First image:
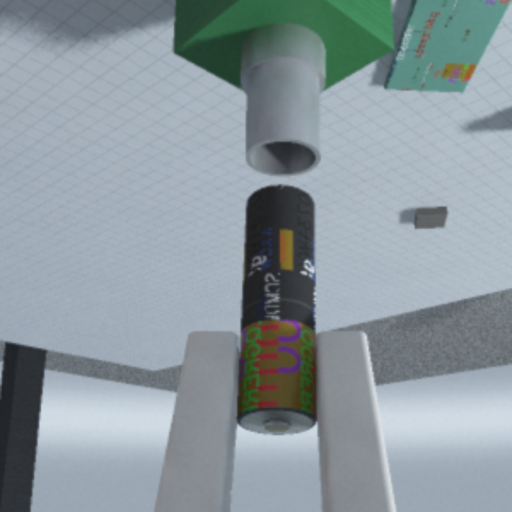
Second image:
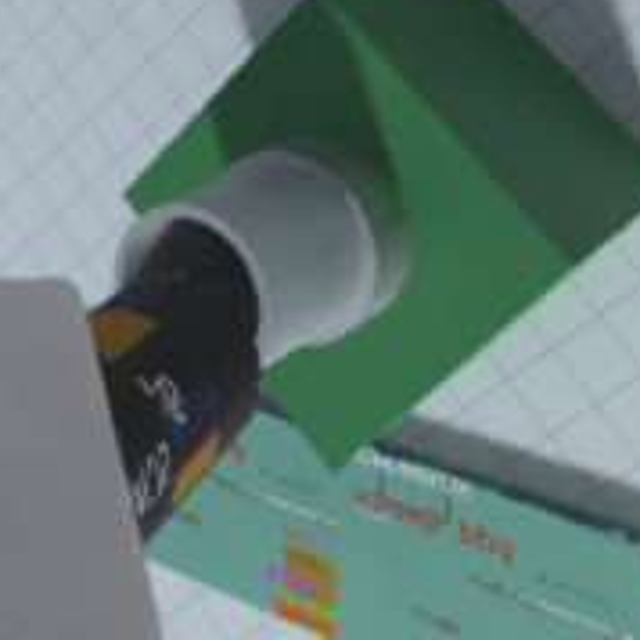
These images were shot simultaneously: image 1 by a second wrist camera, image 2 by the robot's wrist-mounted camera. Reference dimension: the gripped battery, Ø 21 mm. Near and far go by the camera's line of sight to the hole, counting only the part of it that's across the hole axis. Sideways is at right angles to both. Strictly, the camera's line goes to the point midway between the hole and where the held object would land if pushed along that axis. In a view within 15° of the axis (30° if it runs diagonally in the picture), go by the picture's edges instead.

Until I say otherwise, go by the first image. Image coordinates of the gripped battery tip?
(280, 205)
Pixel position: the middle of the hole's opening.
(283, 158)
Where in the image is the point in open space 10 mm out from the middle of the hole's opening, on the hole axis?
(283, 185)
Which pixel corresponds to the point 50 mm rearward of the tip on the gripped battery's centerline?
(277, 353)
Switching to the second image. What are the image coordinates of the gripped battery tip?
(178, 360)
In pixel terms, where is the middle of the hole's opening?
(189, 297)
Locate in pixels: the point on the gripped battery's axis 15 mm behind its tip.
(132, 403)
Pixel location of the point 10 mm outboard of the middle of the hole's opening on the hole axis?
(150, 317)
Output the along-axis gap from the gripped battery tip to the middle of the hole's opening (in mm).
22.8 mm
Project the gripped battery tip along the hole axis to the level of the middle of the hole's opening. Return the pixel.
(267, 309)
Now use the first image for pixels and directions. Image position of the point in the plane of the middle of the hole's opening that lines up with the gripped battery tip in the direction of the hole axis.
(280, 139)
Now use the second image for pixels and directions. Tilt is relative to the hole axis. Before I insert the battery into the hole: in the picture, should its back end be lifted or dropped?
Lifted
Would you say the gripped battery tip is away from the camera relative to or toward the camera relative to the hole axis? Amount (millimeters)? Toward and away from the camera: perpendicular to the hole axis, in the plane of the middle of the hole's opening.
toward, 10.5 mm
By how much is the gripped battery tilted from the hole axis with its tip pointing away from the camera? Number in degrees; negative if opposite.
10
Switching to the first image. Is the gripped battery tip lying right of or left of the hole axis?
left
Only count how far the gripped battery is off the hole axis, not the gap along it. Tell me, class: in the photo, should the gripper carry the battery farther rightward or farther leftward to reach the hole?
It should carry it farther rightward.
